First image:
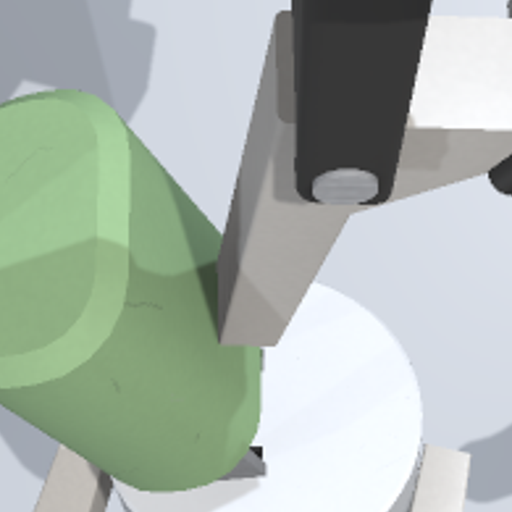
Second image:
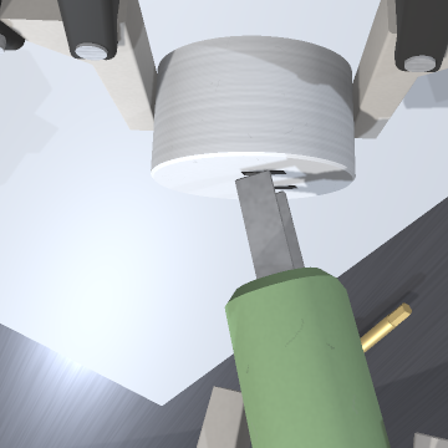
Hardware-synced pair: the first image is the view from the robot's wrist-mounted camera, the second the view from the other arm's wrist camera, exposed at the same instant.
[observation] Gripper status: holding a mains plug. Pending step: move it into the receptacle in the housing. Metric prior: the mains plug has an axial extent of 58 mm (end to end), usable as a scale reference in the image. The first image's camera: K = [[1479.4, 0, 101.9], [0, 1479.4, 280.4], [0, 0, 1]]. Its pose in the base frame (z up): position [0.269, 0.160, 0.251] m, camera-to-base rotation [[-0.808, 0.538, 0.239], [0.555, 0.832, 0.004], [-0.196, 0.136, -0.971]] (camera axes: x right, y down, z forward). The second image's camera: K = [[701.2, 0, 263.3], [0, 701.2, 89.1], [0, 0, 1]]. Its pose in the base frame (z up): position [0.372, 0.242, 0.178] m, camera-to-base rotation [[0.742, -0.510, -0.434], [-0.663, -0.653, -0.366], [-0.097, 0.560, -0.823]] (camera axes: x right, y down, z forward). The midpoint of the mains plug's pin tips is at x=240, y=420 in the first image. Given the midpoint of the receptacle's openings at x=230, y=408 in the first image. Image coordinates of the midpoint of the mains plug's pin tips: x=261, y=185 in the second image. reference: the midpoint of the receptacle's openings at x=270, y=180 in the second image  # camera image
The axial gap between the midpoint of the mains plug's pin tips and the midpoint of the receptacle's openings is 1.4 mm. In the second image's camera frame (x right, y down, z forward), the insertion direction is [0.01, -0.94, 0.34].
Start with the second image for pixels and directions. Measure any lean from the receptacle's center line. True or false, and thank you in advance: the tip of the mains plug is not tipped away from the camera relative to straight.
False
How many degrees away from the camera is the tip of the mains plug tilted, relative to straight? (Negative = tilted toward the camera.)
9°
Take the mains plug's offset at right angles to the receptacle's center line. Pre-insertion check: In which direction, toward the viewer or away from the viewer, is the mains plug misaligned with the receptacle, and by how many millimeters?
Toward the viewer, 1.9 mm
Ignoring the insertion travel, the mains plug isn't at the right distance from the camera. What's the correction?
Move it farther from the camera.
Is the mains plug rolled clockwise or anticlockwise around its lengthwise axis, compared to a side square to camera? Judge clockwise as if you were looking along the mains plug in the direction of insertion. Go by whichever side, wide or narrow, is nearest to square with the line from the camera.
anticlockwise
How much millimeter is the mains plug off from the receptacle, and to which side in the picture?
1.8 mm to the left
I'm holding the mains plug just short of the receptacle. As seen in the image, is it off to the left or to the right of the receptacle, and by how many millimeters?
To the left, 1.8 mm
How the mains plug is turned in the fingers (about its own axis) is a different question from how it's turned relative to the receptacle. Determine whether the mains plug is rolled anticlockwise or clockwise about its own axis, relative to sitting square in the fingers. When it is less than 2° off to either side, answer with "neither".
neither
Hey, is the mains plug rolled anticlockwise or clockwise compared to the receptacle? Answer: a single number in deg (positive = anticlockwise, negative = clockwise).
1
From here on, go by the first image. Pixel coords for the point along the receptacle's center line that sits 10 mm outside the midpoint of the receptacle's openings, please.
x=223, y=372
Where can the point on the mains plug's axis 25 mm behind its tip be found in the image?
x=160, y=350
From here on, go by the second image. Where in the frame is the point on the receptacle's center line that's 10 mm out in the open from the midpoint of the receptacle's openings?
x=270, y=234
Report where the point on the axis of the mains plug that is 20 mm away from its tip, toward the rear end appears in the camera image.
x=287, y=293
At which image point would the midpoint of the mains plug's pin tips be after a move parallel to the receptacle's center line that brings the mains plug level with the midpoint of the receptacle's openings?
x=261, y=178
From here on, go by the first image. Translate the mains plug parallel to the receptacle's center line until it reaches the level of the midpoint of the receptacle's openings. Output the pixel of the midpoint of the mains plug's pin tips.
x=241, y=425
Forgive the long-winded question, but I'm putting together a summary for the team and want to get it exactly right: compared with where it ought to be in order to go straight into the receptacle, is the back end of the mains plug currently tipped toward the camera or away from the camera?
Toward
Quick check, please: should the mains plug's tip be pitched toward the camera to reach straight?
Yes
